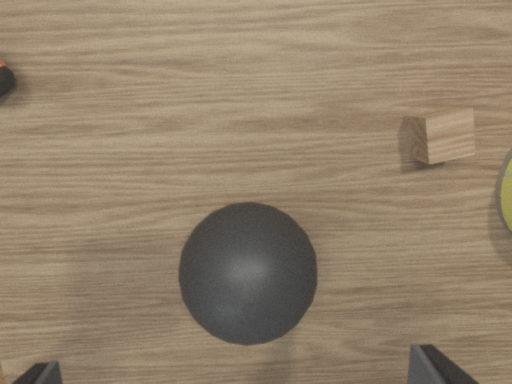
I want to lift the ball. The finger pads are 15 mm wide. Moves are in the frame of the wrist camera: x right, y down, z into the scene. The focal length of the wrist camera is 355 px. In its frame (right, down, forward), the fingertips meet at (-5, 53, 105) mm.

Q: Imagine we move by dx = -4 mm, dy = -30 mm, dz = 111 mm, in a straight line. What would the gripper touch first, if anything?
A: The table

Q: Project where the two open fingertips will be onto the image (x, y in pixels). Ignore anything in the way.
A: (156, 234) and (324, 227)
